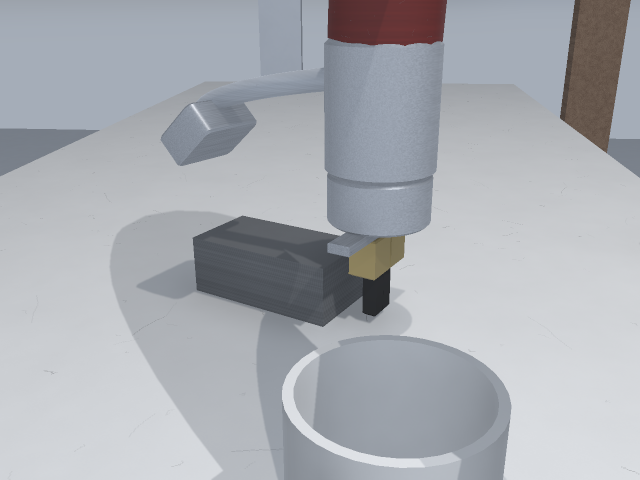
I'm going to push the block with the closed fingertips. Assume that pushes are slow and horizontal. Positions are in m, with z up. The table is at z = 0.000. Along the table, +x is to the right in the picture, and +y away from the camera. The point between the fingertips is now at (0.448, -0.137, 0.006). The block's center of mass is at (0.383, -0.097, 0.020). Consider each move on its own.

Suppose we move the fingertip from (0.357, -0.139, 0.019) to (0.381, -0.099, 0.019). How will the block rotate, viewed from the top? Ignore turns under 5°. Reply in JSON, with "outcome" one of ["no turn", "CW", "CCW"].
{"outcome": "no turn"}

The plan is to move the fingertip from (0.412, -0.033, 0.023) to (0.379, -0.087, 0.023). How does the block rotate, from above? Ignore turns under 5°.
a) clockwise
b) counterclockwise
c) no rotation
b

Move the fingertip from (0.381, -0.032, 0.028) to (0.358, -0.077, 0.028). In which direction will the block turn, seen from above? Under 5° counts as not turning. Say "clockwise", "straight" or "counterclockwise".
counterclockwise

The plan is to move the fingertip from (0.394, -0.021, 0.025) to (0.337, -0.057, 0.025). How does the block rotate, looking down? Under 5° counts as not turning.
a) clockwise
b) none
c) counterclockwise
c

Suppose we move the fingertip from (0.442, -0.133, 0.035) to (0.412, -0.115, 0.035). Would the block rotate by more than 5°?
No

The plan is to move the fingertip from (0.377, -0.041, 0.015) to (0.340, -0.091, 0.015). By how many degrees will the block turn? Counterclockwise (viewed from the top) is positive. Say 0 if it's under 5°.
46

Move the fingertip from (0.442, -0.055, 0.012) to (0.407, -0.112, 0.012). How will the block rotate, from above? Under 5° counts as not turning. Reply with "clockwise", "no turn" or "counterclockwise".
clockwise

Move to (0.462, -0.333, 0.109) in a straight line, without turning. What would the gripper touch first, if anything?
Nothing

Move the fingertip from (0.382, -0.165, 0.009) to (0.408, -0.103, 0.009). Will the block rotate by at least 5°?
Yes.

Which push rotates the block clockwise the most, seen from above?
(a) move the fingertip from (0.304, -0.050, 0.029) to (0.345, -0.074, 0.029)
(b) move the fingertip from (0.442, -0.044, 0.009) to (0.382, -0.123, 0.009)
(b)

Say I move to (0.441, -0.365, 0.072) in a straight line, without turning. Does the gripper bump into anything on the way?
Yes
